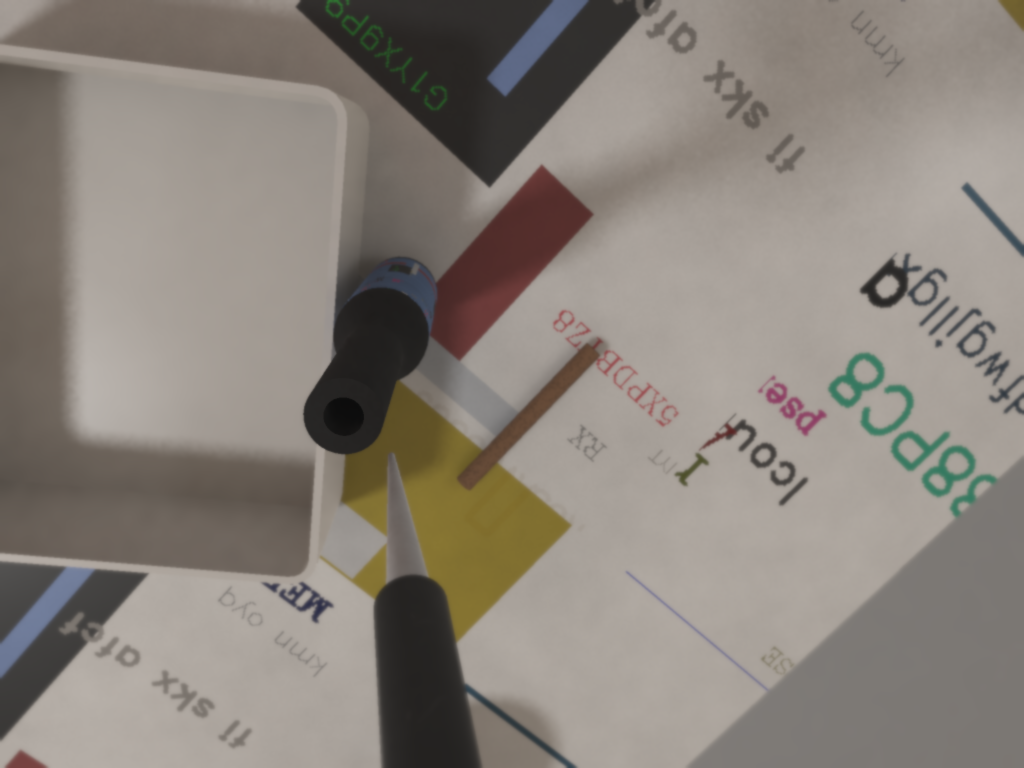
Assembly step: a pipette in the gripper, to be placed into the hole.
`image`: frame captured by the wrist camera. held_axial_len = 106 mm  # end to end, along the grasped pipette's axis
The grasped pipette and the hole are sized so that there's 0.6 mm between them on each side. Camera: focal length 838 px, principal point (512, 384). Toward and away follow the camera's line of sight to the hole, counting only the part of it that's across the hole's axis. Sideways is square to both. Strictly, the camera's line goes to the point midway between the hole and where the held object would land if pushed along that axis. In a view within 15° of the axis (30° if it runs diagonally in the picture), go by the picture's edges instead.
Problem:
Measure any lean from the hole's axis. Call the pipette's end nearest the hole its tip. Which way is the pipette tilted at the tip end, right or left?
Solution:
Left

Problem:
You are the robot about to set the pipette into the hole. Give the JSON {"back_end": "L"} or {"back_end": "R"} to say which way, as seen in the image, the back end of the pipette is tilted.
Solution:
{"back_end": "R"}

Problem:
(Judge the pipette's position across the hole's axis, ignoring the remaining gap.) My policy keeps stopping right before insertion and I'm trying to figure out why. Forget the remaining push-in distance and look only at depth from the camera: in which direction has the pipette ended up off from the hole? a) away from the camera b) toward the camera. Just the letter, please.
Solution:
a

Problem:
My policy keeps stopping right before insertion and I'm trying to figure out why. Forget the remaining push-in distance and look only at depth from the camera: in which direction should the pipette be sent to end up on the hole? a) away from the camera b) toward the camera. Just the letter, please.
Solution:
b

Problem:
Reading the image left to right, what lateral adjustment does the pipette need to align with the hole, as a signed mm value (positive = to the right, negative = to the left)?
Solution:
-10 mm

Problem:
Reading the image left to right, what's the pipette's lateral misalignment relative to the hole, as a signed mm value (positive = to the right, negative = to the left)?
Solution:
+10 mm

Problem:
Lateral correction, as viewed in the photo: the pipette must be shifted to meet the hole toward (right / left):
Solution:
Left
